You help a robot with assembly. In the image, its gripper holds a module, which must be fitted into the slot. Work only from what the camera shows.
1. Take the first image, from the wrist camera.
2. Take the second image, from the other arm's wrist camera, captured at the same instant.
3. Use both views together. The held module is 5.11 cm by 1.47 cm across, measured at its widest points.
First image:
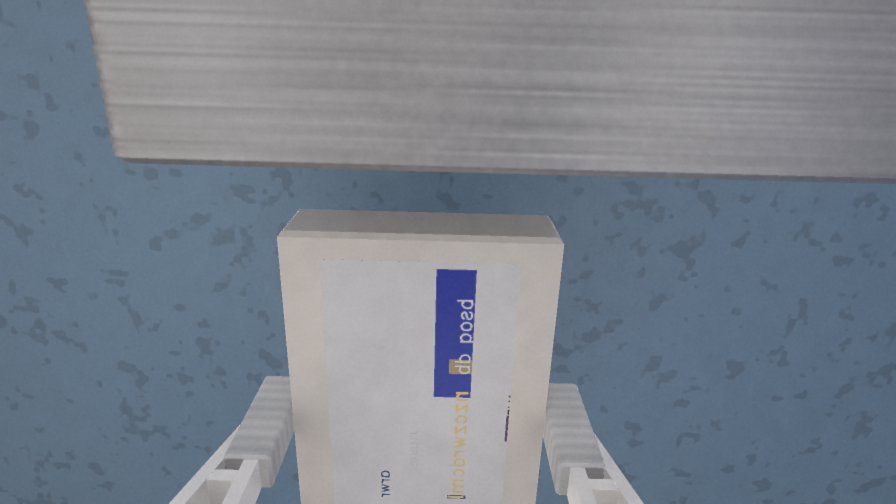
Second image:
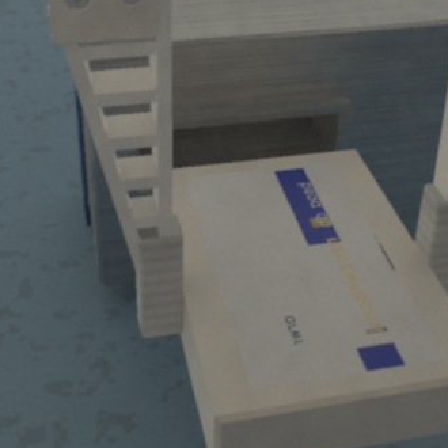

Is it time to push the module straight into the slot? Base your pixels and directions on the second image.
Yes. It's lined up and straight, so push it straight in.
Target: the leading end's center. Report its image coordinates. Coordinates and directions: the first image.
(422, 222)
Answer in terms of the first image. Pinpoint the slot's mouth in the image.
(423, 151)
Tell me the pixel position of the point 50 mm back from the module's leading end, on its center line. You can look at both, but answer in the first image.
(420, 436)
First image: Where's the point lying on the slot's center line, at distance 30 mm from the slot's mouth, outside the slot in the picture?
(421, 300)
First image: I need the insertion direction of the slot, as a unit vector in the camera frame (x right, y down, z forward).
[0.03, -0.93, -0.37]
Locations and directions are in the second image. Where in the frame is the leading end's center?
(254, 182)
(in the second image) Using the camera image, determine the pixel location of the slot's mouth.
(241, 152)
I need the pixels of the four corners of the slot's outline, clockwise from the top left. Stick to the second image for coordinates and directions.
(139, 135), (340, 115), (335, 167), (141, 189)
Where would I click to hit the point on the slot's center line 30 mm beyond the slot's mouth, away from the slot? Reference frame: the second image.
(271, 223)
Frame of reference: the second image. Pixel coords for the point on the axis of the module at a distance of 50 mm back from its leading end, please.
(315, 327)
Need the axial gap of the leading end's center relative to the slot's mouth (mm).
13.5 mm
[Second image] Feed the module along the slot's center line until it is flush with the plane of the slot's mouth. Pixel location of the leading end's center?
(241, 152)
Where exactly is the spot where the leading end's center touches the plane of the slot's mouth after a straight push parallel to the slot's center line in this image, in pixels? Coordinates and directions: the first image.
(423, 151)
